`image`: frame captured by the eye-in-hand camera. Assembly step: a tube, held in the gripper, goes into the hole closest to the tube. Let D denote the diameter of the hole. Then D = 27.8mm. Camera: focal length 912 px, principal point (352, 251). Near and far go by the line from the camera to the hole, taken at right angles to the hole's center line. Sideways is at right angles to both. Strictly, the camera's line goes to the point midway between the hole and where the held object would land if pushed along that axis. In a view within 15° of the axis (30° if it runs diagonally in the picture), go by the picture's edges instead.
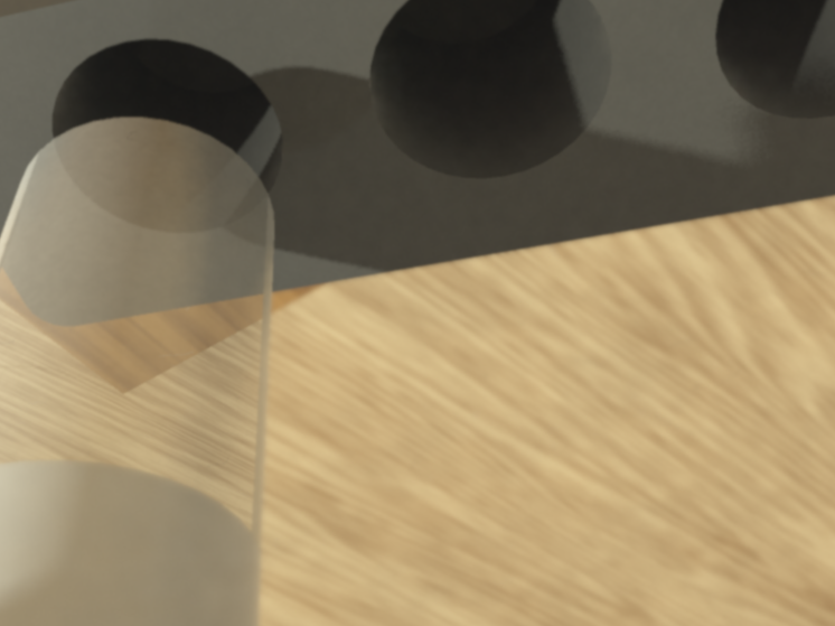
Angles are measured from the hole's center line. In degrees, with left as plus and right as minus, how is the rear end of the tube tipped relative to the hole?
-3°

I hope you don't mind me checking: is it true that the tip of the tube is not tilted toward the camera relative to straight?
No
